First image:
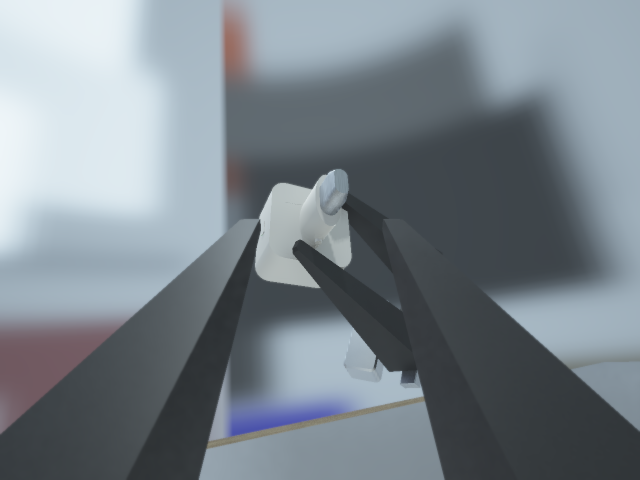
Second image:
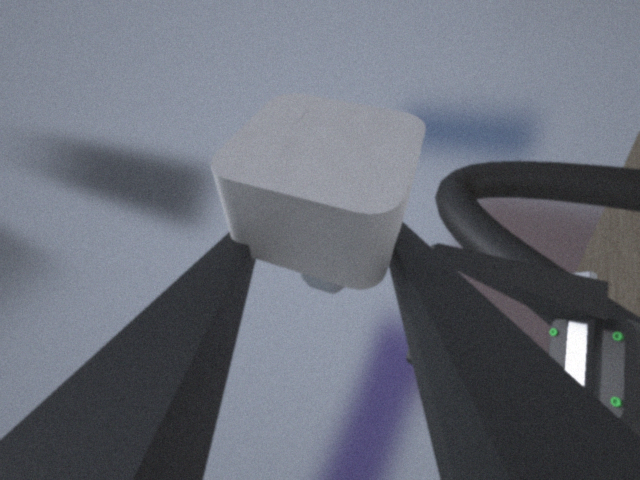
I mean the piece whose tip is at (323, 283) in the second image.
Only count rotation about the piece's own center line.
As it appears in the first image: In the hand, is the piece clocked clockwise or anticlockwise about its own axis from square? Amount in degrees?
Anticlockwise, 21 deg

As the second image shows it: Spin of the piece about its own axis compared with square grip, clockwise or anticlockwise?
Clockwise

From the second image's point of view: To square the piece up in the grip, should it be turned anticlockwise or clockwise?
Anticlockwise
